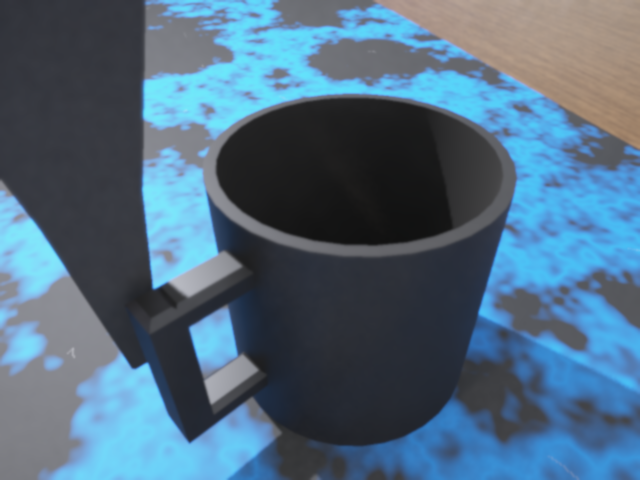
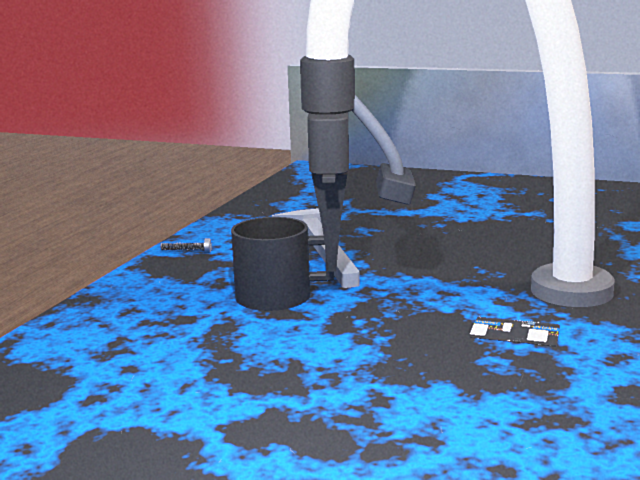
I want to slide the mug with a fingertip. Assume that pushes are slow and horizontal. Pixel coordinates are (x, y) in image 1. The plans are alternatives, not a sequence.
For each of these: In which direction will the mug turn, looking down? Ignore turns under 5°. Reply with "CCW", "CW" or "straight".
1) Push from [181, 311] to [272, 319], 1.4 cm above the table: straight
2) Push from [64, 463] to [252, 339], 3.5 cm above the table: straight
